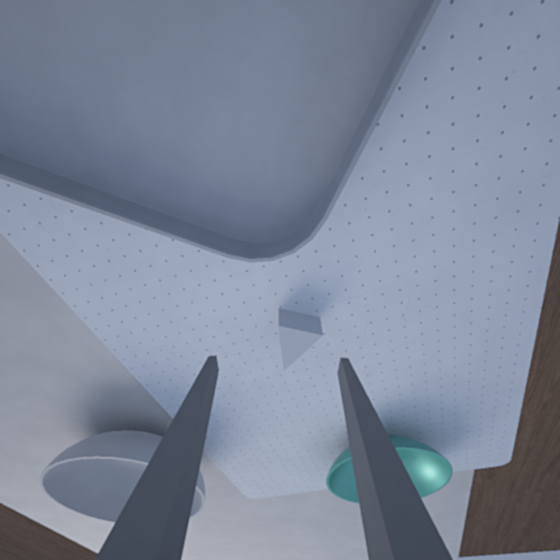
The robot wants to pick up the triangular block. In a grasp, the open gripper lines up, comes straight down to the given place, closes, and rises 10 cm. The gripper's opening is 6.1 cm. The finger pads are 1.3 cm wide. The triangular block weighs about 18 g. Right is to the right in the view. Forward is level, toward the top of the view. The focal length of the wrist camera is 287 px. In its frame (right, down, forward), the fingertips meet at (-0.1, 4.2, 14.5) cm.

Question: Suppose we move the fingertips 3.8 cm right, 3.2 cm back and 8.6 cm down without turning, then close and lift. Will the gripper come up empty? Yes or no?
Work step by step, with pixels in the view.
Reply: Open fingertips: (288, 306) and (363, 308)
Their height above the table: 0.6 cm
Way in: a finger hits the triangular block at (283, 327).
Answer: Yes

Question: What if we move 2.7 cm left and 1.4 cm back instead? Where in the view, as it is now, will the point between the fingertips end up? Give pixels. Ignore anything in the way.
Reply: (228, 381)

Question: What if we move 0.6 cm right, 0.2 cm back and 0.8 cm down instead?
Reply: (289, 354)

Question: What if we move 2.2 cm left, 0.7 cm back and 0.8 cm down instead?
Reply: (238, 361)

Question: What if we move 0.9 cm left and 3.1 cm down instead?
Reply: (264, 322)
